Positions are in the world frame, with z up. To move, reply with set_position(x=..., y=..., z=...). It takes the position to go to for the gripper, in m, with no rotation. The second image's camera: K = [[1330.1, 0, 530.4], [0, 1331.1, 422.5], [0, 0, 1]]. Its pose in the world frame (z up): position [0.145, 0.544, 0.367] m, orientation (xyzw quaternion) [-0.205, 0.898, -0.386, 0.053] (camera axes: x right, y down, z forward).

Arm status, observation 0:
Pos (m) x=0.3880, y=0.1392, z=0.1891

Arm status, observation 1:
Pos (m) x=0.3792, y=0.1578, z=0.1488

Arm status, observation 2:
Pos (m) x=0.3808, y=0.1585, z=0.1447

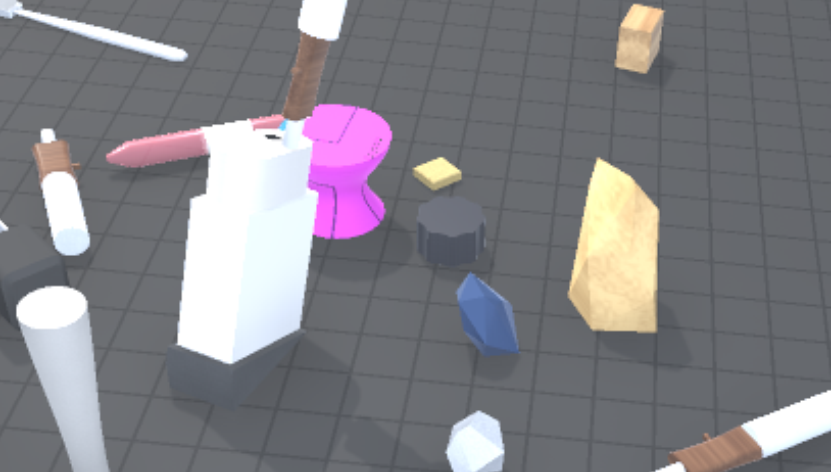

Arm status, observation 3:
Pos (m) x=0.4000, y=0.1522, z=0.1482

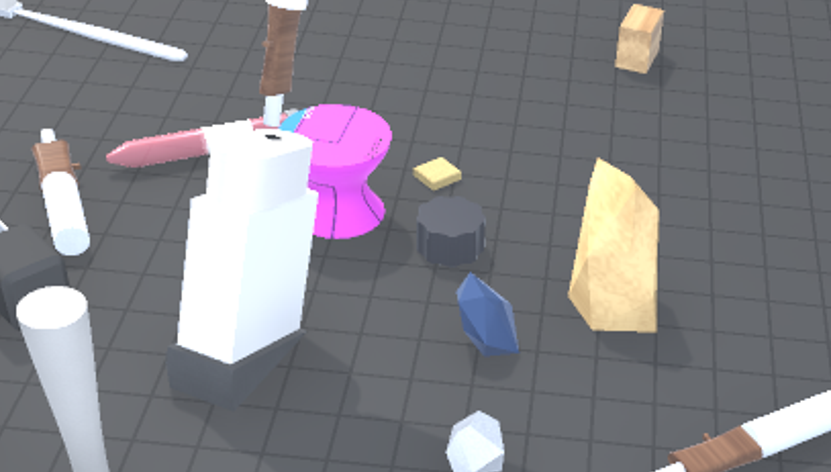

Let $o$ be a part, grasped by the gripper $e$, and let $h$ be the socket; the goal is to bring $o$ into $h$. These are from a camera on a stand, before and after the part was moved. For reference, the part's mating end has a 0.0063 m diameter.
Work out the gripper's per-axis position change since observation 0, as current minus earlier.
x=0.0120, y=0.0130, z=-0.0409
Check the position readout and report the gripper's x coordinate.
0.4000 m
